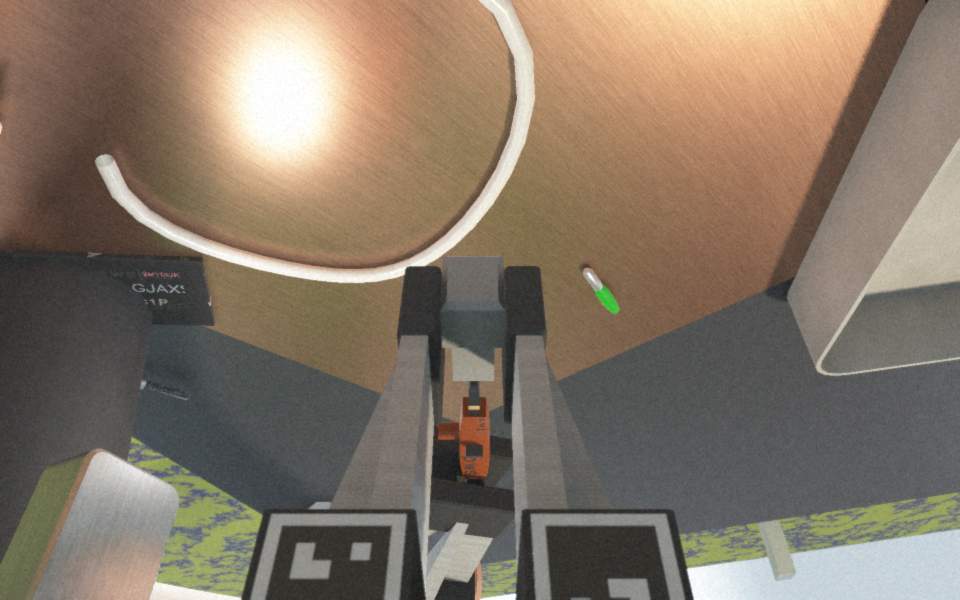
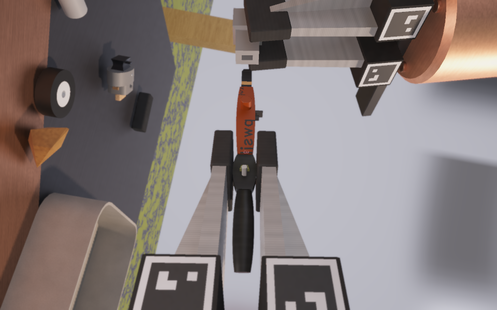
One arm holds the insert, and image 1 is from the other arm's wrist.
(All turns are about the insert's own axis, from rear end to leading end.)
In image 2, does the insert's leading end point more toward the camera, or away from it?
Away

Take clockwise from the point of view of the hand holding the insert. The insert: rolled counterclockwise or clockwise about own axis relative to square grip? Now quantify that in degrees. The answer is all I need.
0 deg
